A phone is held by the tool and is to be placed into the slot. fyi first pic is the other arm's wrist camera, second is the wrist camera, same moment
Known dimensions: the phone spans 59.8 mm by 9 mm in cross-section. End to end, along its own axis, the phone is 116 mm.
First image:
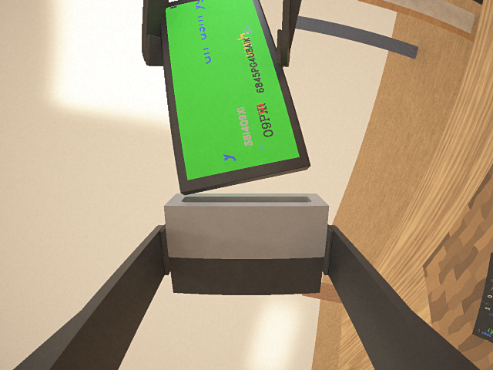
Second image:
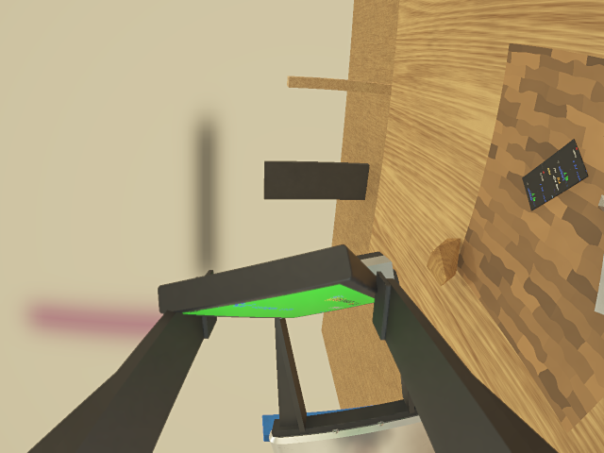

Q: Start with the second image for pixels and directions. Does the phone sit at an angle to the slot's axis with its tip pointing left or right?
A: right
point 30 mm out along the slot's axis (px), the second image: (337, 305)
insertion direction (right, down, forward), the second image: [0.05, -0.07, 1.00]
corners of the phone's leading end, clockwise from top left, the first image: (179, 193), (311, 165), (307, 169), (184, 195)
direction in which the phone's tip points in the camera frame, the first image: [0.21, 0.97, -0.15]
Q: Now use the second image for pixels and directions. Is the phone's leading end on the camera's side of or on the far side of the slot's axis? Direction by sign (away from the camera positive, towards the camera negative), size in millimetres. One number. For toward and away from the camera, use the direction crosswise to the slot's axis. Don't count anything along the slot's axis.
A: 4.3
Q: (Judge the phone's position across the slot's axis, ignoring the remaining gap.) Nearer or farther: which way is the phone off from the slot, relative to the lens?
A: Farther
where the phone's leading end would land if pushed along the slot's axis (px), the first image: (246, 201)
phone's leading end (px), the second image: (337, 302)
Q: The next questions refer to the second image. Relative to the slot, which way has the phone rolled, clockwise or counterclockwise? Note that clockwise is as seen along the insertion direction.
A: counterclockwise
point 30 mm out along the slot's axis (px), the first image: (246, 135)
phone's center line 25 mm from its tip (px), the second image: (326, 300)
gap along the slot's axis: 9.8 mm
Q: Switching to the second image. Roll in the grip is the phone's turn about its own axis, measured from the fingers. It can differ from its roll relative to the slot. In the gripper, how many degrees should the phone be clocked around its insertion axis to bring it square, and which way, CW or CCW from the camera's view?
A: 10° CW
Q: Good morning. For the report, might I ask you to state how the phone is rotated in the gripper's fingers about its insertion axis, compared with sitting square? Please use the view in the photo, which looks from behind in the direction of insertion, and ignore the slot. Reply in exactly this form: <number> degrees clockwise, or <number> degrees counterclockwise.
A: 10 degrees counterclockwise
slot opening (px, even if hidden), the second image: (335, 291)
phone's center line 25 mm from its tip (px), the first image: (235, 129)
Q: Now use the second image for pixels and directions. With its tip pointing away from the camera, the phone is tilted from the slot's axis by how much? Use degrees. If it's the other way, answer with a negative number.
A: 21
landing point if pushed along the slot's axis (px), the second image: (336, 297)
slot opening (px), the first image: (246, 199)
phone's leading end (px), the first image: (246, 181)
